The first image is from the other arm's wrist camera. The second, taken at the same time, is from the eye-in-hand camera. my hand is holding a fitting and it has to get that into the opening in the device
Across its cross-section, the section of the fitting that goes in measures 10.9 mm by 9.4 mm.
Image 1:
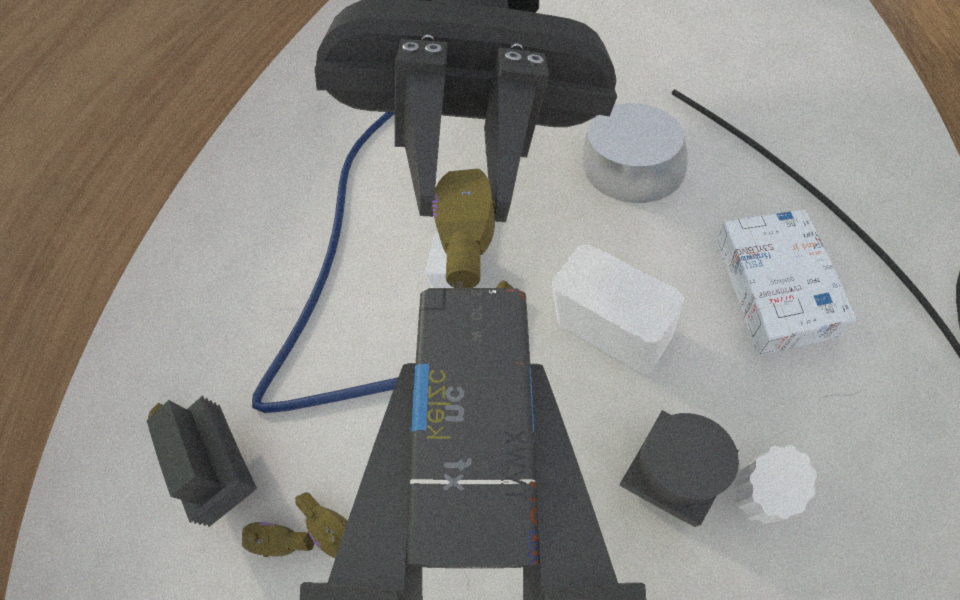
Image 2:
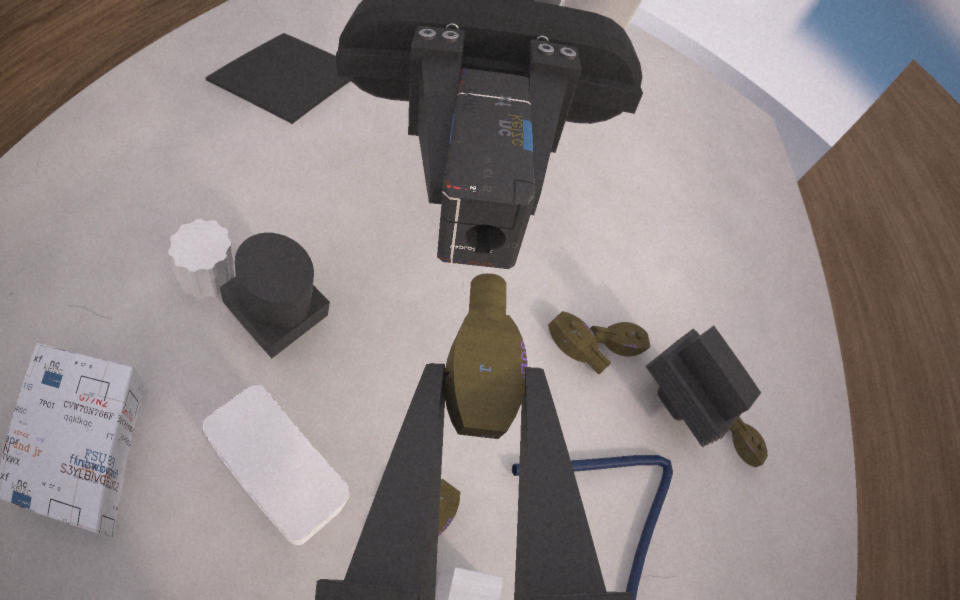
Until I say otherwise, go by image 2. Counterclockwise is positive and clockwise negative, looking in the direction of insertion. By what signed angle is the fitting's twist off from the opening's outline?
-8°
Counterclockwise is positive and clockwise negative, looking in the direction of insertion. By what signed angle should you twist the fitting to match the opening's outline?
+8°
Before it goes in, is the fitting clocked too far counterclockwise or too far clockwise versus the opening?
clockwise
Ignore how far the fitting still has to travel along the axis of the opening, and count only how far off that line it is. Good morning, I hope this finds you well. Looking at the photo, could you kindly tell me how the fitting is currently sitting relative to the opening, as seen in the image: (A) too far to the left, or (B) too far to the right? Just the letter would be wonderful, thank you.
B
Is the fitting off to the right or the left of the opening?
It's off to the right.
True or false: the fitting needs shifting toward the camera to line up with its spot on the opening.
True
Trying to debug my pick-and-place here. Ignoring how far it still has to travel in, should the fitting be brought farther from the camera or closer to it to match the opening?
Closer
